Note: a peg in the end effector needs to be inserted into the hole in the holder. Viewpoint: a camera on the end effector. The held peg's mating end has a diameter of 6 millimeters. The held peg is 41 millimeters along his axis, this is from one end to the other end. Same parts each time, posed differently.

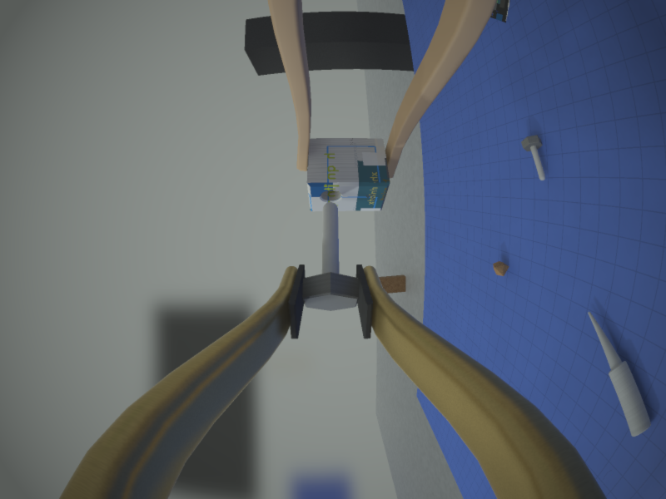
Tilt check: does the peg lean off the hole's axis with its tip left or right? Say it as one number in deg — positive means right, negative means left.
+1
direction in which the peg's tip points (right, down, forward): [-0.01, -0.89, 0.45]
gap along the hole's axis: 4.1 mm

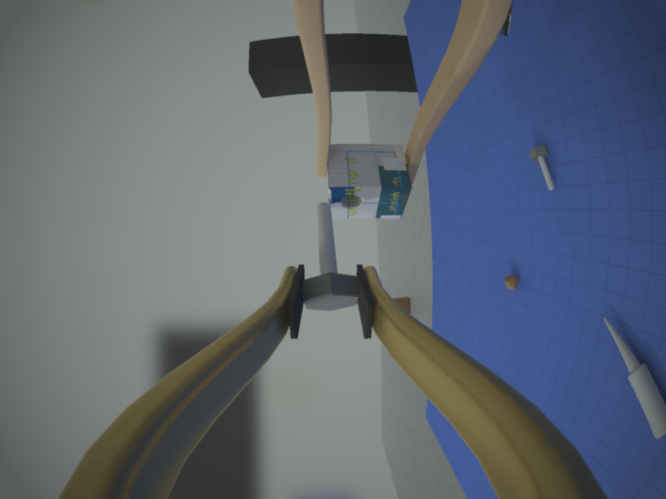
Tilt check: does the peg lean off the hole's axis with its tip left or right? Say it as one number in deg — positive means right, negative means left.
-4
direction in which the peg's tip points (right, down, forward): [-0.09, -0.89, 0.44]
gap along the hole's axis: 0.2 mm

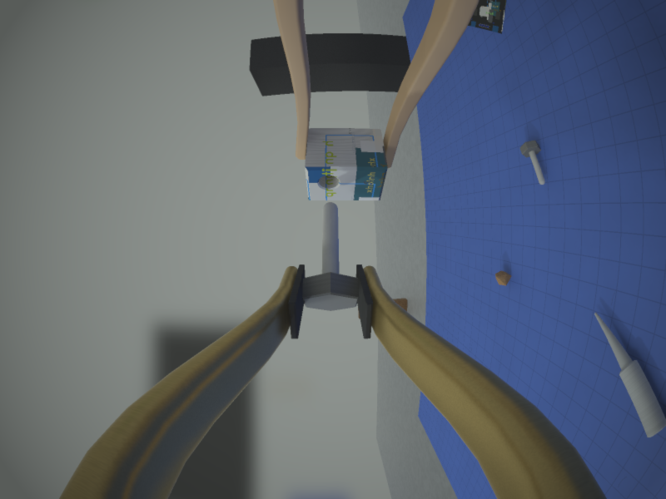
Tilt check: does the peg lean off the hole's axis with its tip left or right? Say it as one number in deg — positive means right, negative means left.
0
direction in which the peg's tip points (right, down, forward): [-0.01, -0.89, 0.45]
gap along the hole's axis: 8.8 mm

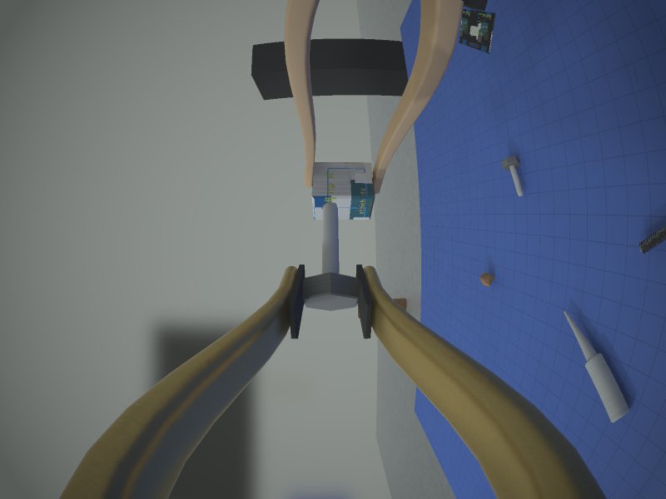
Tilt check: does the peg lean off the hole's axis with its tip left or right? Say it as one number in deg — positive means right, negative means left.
0
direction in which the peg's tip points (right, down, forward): [-0.01, -0.89, 0.45]
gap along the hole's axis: 20.8 mm
